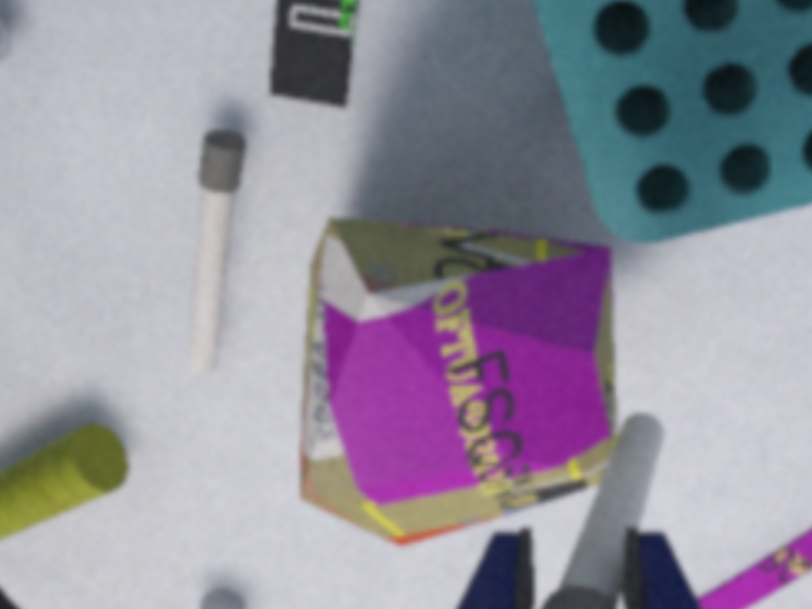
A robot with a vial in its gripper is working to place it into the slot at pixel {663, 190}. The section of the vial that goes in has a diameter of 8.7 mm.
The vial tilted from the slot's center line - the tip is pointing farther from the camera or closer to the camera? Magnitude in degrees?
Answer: 18° farther
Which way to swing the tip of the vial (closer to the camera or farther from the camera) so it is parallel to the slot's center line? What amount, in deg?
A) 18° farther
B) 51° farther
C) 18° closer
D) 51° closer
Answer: C
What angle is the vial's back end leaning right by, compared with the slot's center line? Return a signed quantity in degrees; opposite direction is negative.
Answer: -9
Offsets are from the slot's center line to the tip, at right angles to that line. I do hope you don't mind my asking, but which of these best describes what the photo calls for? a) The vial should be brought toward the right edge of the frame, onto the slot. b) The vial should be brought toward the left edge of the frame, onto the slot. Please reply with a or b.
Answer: a
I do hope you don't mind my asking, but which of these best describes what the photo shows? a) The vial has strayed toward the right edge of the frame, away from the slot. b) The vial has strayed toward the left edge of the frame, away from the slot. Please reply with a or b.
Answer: b
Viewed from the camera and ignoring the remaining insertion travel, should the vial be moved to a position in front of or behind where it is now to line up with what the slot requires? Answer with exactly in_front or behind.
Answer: in_front
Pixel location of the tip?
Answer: (643, 430)
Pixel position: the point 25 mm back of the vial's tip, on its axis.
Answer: (623, 491)
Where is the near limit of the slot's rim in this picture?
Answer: (660, 166)
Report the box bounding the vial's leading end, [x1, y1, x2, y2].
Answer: [624, 412, 663, 447]
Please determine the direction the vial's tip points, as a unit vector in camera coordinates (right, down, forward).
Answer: [0.20, -0.14, 0.97]
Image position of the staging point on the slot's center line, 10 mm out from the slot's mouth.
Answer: (669, 216)
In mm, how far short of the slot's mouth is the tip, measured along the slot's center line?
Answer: 7.6 mm
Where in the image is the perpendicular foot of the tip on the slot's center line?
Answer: (667, 209)
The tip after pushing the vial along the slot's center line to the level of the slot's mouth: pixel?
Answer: (641, 405)
